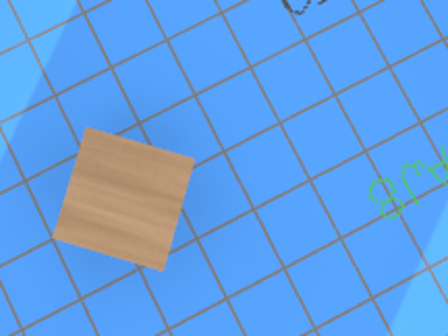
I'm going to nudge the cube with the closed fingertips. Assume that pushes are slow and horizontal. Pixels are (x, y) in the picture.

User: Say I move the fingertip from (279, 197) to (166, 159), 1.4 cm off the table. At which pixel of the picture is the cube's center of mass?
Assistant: (125, 196)

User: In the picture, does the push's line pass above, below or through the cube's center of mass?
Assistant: Above it

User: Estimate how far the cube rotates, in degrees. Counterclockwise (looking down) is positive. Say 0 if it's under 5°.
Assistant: 37
